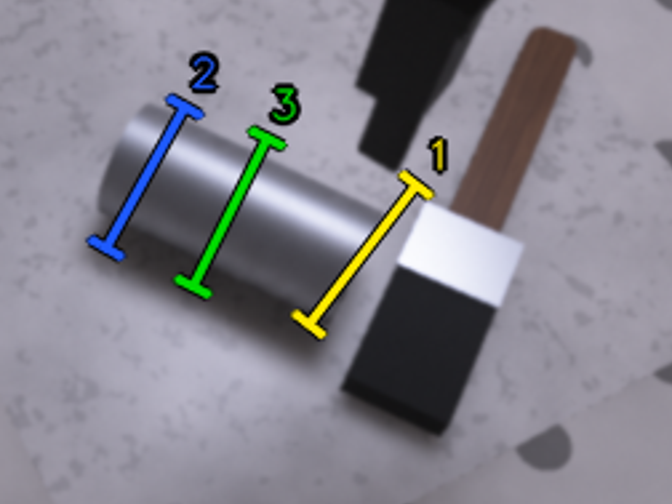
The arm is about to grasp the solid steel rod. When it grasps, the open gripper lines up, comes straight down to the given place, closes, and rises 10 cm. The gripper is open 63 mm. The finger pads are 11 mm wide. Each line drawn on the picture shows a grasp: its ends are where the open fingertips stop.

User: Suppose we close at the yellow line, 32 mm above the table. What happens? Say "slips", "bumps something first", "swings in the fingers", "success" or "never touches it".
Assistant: slips
